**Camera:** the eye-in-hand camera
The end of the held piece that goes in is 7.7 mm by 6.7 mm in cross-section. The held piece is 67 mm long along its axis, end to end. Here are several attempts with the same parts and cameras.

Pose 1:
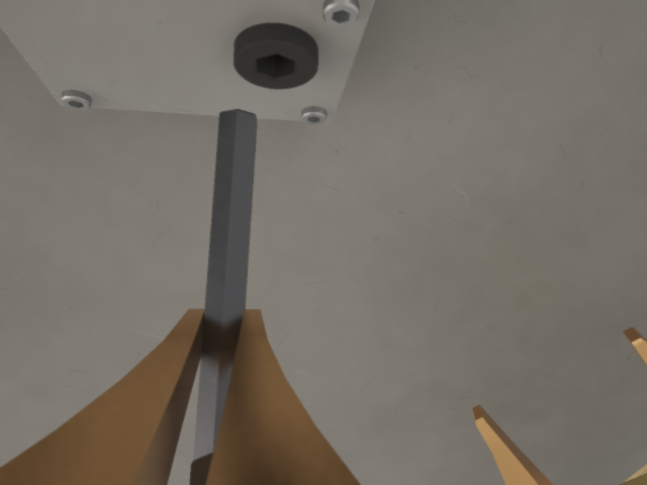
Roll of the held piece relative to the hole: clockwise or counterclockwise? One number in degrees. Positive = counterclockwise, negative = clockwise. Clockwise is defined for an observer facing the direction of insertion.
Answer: 3.1

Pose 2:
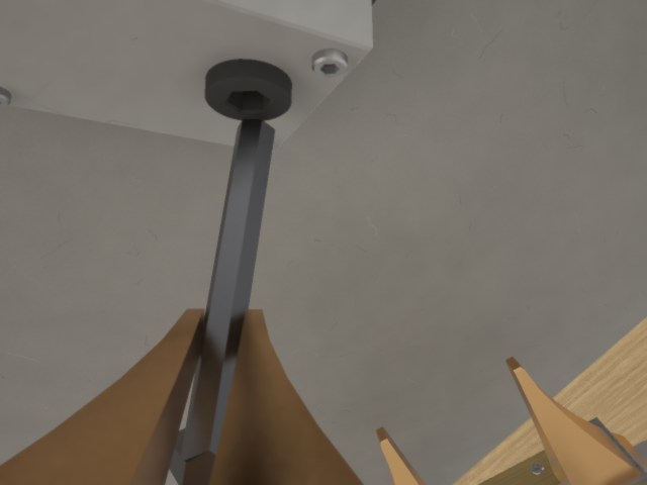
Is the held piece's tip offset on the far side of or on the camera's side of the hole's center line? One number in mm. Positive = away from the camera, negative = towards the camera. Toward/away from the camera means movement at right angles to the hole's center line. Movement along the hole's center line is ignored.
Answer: 4.7
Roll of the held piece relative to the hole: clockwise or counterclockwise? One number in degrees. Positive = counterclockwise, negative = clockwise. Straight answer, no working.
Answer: 2.0

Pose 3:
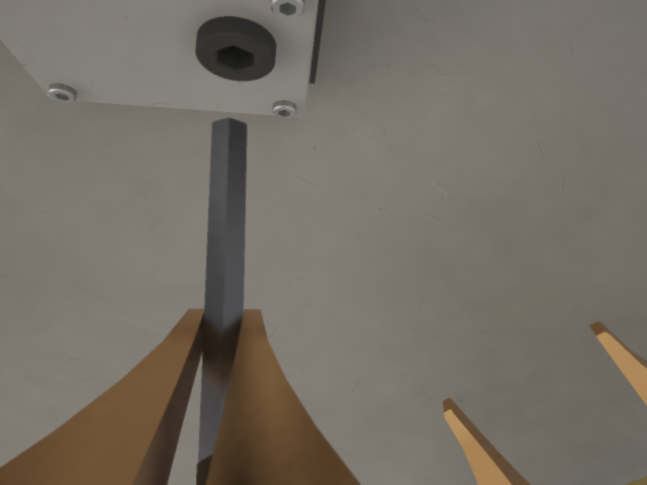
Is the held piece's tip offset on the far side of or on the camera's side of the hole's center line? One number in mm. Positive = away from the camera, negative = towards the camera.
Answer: -0.1
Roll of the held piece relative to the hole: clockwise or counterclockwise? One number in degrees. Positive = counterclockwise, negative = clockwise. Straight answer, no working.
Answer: -3.2

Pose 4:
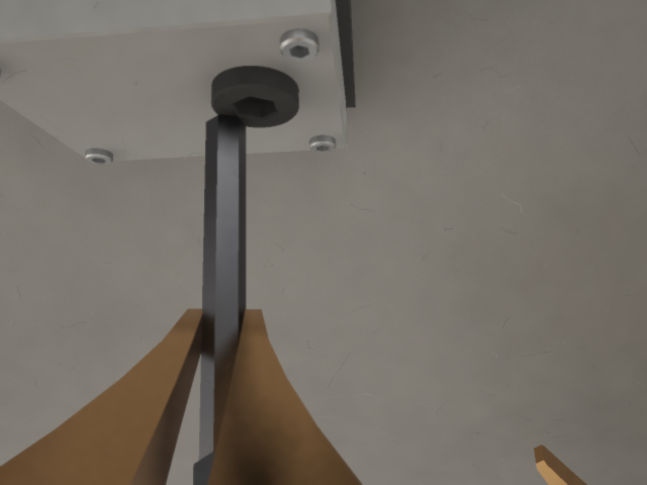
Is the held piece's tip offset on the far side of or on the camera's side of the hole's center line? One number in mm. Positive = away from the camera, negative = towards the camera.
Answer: 4.9
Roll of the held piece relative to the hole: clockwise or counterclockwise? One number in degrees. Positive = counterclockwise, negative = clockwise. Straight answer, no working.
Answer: 6.2

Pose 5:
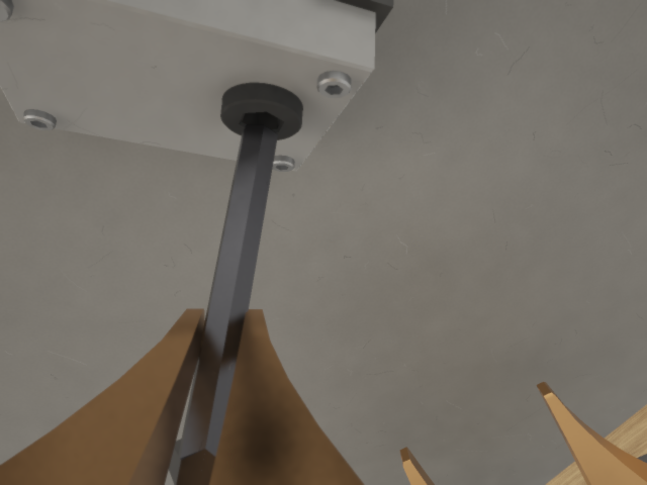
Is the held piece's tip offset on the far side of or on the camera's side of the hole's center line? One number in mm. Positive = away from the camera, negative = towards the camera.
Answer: 1.7
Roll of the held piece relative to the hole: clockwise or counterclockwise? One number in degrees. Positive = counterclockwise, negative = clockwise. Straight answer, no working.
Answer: -0.6

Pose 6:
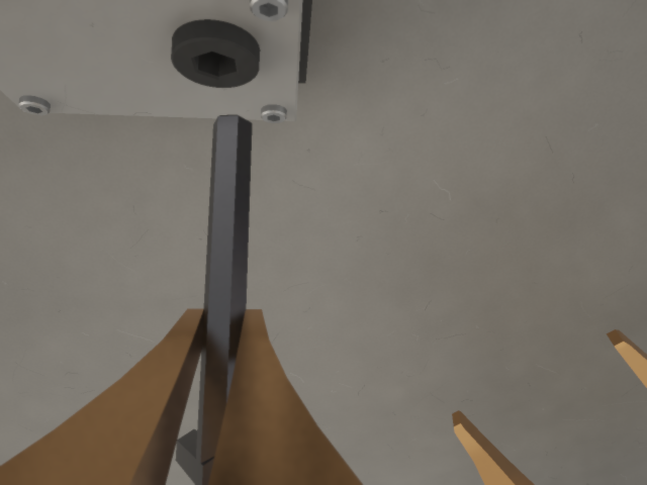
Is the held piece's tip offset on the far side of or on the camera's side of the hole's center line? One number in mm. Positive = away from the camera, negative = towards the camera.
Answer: 4.4
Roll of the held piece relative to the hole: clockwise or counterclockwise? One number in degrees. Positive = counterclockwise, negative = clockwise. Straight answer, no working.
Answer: -20.6

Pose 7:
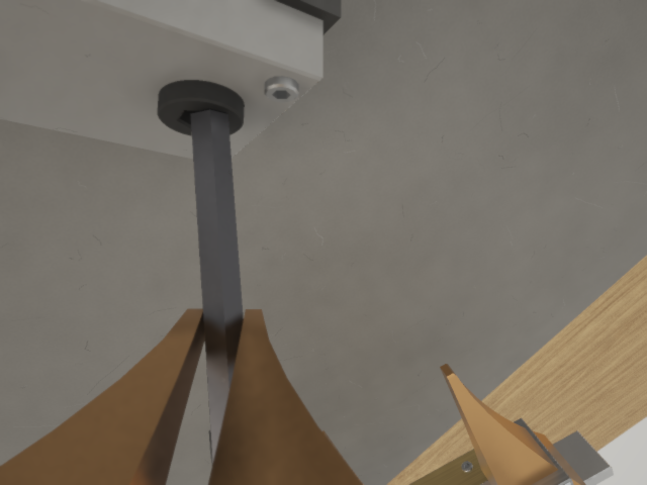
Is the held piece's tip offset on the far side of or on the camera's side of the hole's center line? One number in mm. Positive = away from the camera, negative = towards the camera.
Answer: -3.7
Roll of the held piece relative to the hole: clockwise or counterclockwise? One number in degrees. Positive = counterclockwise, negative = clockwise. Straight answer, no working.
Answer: 17.7

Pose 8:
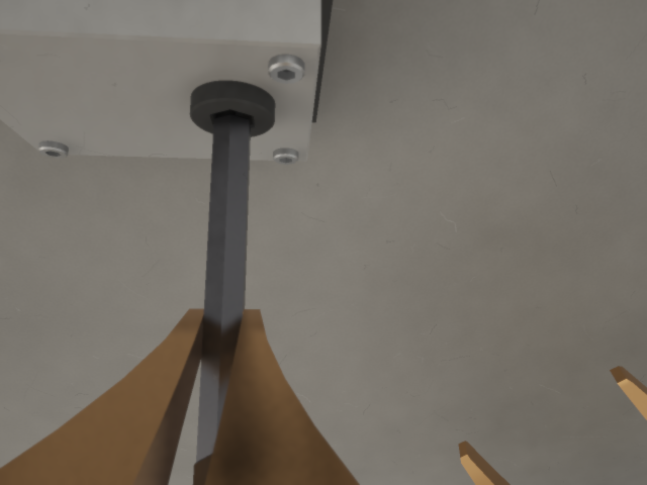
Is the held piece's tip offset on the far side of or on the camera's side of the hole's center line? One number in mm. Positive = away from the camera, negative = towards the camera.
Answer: 0.0
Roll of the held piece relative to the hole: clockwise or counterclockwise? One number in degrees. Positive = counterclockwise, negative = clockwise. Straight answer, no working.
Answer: 0.0
